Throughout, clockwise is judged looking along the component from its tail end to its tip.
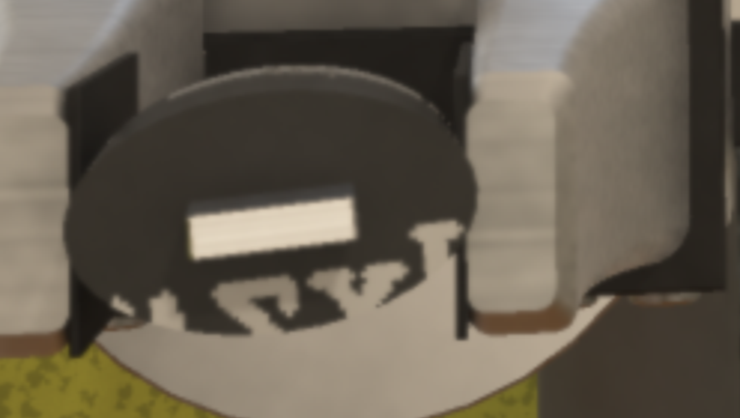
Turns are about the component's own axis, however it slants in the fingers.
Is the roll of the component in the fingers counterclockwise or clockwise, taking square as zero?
clockwise
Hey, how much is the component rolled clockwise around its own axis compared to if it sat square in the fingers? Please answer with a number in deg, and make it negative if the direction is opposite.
5
